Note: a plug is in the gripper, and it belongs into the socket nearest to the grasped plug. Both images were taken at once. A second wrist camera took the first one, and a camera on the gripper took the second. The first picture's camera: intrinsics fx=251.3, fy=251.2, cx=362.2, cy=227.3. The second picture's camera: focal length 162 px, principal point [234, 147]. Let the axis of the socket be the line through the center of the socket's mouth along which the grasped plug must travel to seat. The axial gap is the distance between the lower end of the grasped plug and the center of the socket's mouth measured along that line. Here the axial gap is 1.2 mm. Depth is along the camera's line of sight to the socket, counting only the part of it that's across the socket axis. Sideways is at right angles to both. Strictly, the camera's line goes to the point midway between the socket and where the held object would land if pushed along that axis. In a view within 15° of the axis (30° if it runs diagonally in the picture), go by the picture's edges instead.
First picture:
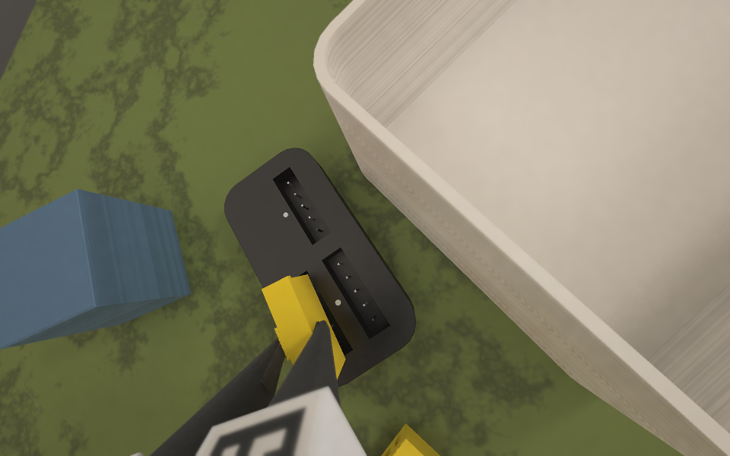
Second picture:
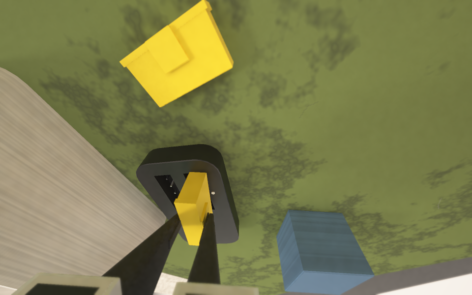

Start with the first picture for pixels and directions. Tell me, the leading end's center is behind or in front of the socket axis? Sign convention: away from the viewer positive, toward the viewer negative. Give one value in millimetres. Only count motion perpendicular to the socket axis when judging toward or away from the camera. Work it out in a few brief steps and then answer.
The first picture: leading end at [316, 320], socket at [319, 315]
The second picture: leading end at [202, 194], socket at [200, 193]
Let g be the gap along the axis, d the offset away from the first picture's camera, and s the offset downward in the first picture
s ≈ 1.1 mm
In the first picture it looks 1.8 mm out along the axis: 0.37 g + 0.93 d - 0.01 s = 1.8
In the second picture it looks 0.1 mm out along the axis: 0.82 g - 0.21 d - 0.54 s = 0.1
Solving: g = 1.2 mm, d = 1.5 mm
So: 1.5
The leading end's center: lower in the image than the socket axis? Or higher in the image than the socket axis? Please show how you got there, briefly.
Leading end at [316, 320], socket at [319, 315]
Gap along the axis ≈ 1.2 mm
Pushed straight in, it lands at [317, 319]
Its miss has a component of 2.9 px toward the bottom of the picture
Scale that way ≈ 2.76 px/mm
Offset = 2.9 / 2.76 = 1.1 mm
So: lower
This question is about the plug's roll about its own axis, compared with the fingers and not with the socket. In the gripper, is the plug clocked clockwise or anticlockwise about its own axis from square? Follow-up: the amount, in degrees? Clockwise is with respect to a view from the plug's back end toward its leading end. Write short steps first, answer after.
Across its leading end, its midline runs from [298, 279] to [335, 363]
Square in the fingers, that would run from [301, 277] to [331, 365]
So it's rolled about 5° anticlockwise
So: anticlockwise, 5°
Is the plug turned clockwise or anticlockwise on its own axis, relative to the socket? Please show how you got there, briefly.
Across its leading end, its midline runs from [298, 279] to [335, 363]
Matched to the socket, that would run from [293, 282] to [340, 361]
So it's rolled about 7° clockwise
So: clockwise
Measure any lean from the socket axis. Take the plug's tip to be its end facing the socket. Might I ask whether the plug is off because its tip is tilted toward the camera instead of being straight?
No
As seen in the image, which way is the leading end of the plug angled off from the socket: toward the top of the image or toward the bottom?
top
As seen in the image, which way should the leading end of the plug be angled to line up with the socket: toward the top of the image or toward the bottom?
bottom
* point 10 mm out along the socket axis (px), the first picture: [309, 321]
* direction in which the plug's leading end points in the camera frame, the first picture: [0.10, 0.12, 0.99]
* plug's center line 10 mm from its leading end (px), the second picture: [197, 209]
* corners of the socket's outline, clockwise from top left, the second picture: [183, 173], [200, 172], [214, 209], [201, 210]
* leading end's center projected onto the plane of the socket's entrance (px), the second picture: [202, 192]
